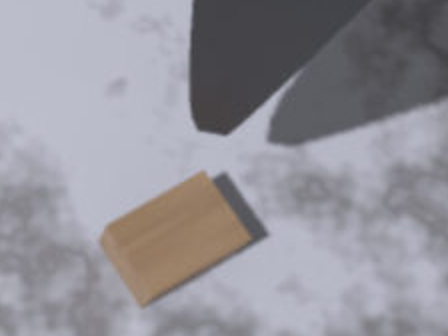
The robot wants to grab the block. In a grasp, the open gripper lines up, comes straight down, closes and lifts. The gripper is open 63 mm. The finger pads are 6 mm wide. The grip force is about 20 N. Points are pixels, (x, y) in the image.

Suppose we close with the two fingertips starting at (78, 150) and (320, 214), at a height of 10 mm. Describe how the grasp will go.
It slips out as the fingers close.
